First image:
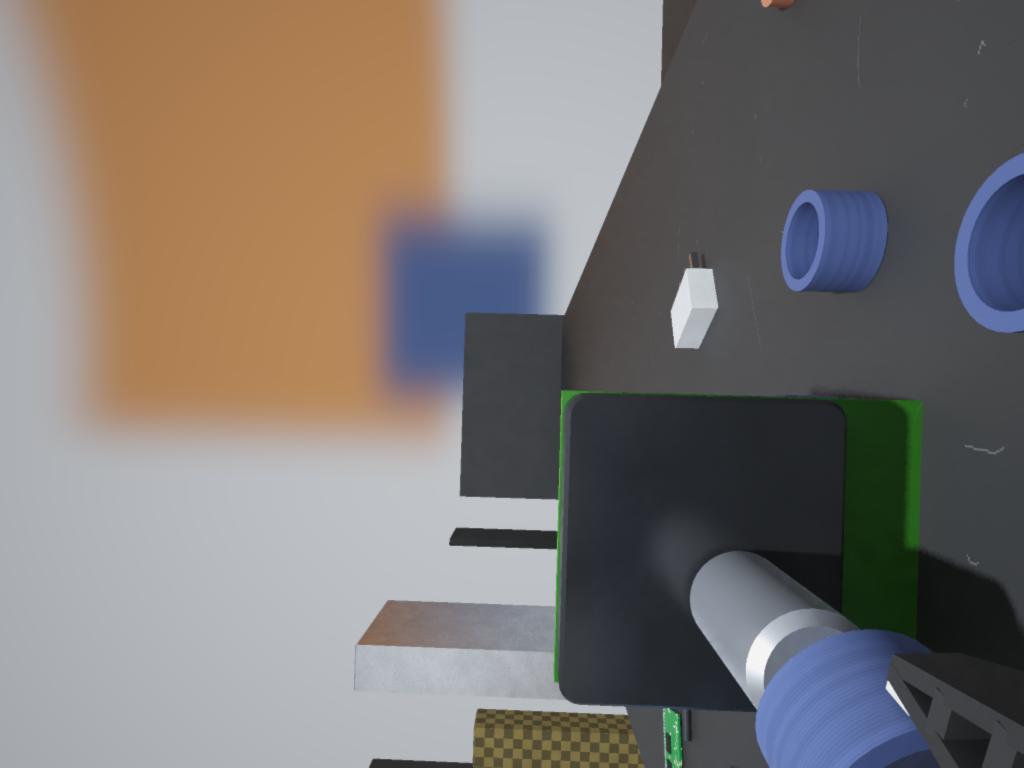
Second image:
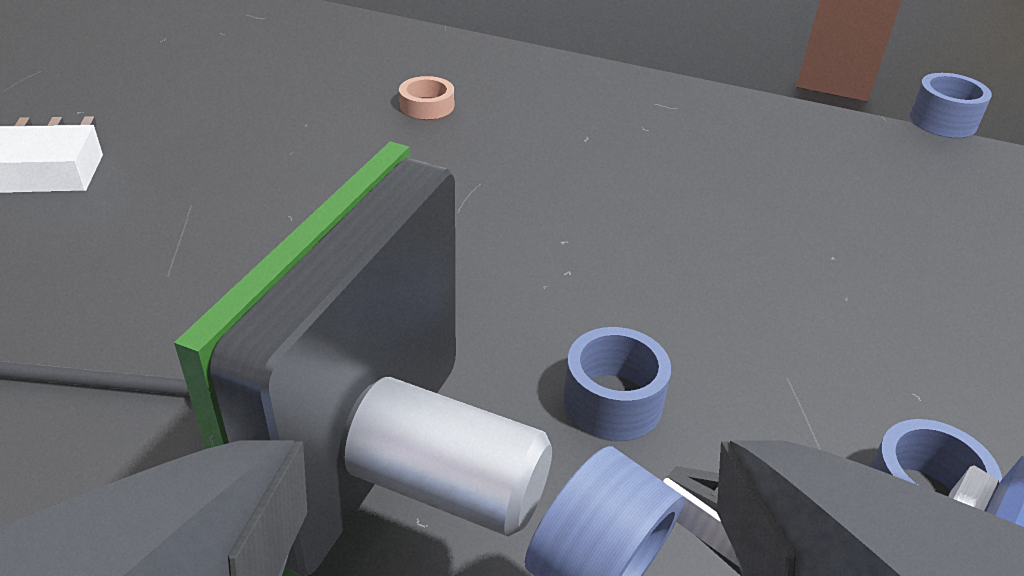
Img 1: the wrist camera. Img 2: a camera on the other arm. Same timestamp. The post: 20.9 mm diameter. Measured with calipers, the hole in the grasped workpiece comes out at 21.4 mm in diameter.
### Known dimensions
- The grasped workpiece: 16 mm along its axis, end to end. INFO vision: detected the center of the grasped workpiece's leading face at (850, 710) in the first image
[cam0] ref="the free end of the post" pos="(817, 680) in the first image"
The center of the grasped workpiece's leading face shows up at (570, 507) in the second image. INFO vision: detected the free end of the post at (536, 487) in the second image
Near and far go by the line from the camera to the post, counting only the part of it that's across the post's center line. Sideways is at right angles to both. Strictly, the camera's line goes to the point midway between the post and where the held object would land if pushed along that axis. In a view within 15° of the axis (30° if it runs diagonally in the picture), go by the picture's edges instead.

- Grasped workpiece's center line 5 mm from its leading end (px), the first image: (871, 739)
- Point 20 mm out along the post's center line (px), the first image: (894, 758)
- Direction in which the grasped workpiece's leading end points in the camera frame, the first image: [-0.05, -0.28, 0.96]
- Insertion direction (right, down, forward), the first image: [0.03, 0.00, 1.00]
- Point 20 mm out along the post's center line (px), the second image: (635, 524)
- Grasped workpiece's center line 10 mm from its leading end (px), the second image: (613, 539)
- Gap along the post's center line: 7.4 mm
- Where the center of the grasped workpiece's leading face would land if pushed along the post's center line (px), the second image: (534, 493)
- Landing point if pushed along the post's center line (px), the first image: (825, 685)

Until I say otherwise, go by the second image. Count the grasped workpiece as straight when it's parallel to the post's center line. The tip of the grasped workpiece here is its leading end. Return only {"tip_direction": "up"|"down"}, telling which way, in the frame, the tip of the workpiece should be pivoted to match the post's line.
{"tip_direction": "down"}

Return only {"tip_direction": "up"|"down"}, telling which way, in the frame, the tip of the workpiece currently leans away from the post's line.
{"tip_direction": "up"}

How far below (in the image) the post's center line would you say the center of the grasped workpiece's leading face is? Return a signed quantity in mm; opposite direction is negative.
1.3

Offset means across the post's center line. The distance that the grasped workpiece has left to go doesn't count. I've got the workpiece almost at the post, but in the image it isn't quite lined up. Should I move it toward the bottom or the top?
top

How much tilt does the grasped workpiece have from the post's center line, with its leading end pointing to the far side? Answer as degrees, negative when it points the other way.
5

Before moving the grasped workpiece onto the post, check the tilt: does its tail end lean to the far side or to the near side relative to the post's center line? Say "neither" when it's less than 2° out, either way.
Near side

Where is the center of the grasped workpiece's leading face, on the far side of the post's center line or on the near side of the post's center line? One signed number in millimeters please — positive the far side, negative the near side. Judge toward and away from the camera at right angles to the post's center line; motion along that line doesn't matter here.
0.5

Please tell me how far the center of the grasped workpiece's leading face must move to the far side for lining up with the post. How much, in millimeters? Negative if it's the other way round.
-0.5

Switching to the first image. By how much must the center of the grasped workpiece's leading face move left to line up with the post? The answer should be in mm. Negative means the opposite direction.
0.3

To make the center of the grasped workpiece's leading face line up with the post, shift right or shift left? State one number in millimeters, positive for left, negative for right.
0.3
